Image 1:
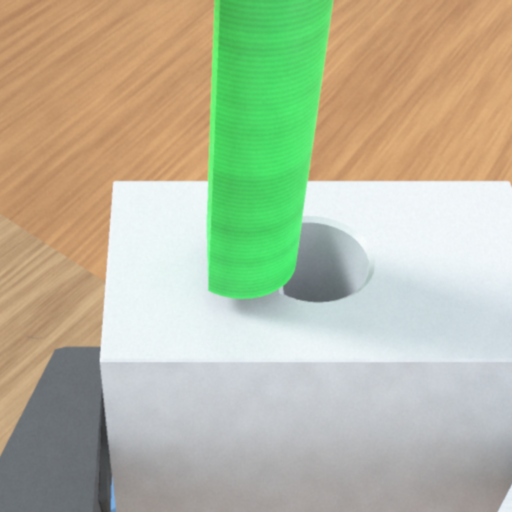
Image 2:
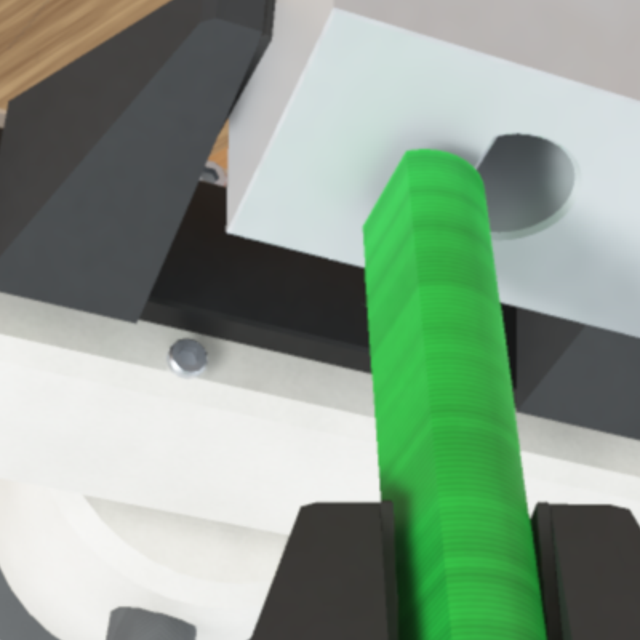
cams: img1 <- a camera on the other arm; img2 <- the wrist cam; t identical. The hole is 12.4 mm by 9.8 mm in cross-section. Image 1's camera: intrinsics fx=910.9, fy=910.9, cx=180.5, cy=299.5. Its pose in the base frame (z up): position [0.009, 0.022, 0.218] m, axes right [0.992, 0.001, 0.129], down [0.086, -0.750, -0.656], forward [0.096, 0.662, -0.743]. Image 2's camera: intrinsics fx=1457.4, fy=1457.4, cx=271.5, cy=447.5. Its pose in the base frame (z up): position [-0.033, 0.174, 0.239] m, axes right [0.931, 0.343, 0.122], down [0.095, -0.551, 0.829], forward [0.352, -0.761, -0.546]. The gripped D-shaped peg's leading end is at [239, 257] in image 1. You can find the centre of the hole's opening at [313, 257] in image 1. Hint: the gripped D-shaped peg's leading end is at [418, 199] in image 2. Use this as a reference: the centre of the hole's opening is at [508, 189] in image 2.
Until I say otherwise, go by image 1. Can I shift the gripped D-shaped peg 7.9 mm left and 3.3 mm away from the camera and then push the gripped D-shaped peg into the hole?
Not yet. That move goes the wrong way. Move the gripped D-shaped peg 7.9 mm right and 3.3 mm away from the camera. Then slide it straight in.
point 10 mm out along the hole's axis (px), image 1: [323, 188]
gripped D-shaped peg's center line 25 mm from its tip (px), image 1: [254, 52]
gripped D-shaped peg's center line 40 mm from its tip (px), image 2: [455, 574]
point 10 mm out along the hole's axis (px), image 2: [519, 268]
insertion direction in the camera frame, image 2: [0.00, -0.80, 0.59]
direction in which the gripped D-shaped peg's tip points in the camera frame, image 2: [-0.01, -0.80, 0.59]
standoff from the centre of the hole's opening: 2.2 mm
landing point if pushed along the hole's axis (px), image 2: [416, 182]
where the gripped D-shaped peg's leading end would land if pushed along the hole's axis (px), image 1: [238, 271]
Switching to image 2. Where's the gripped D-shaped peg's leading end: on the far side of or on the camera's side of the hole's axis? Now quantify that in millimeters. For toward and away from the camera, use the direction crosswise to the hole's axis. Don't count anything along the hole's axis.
camera's side, 2.5 mm
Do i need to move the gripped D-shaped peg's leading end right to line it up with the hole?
yes
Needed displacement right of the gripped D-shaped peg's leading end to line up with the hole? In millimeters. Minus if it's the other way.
8.2
